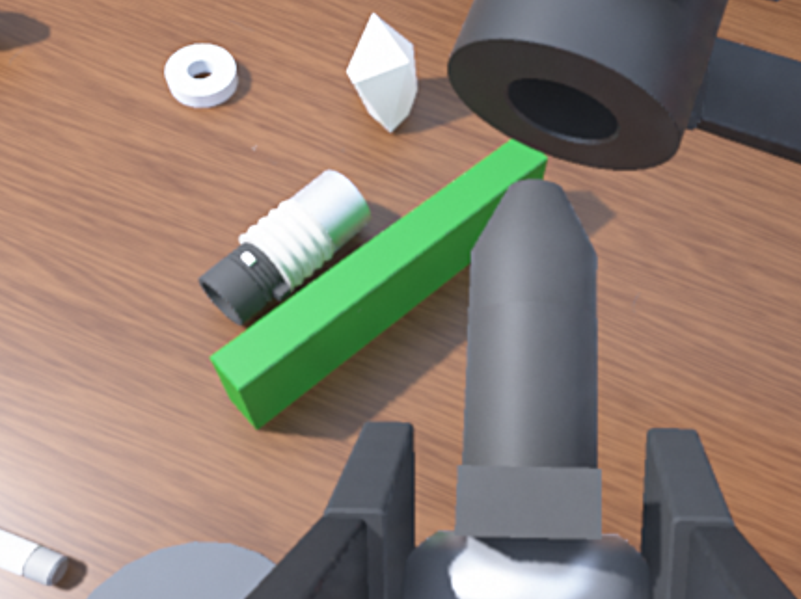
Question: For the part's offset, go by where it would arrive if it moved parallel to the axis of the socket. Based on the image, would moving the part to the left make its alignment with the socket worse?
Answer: No
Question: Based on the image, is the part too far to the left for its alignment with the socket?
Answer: No
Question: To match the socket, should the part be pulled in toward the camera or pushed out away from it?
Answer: Pushed out
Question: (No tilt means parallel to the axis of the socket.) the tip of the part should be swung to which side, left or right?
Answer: right
